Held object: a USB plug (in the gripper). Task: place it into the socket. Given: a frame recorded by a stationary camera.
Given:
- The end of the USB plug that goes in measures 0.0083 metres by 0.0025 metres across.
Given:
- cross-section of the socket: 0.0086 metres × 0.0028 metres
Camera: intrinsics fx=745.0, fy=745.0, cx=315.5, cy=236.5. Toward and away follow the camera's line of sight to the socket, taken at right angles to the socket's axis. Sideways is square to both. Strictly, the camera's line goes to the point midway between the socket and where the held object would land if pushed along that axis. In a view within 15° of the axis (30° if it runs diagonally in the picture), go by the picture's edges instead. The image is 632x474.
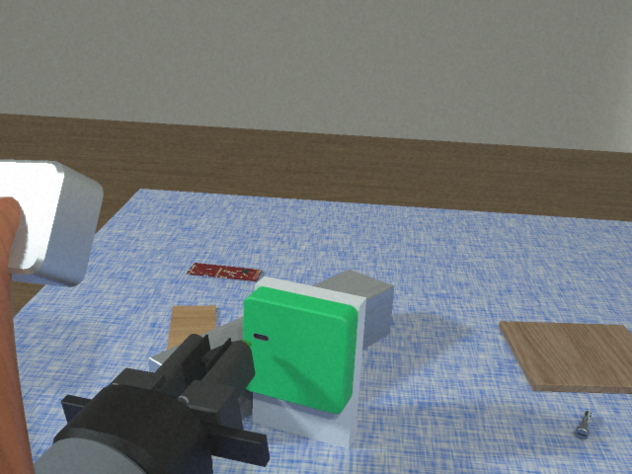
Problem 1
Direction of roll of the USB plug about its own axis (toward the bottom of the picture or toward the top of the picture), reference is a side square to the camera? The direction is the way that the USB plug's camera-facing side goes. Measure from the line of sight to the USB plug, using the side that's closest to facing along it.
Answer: down
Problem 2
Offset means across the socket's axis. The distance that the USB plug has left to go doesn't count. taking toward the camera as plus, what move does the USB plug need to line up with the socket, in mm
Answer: +2.7 mm
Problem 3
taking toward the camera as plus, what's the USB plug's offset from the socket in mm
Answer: -2.7 mm
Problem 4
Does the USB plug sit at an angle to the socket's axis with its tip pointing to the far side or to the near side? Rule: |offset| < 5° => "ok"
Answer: ok
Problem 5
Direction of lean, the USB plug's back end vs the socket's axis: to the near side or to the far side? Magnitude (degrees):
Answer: 3.3° to the far side
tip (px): (245, 342)
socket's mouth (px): (260, 337)
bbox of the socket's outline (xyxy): [253, 333, 268, 340]
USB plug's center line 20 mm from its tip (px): (220, 354)
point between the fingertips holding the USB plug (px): (222, 355)
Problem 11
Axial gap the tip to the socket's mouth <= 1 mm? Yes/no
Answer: no
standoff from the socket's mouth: 9.2 mm
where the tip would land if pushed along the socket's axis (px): (253, 335)
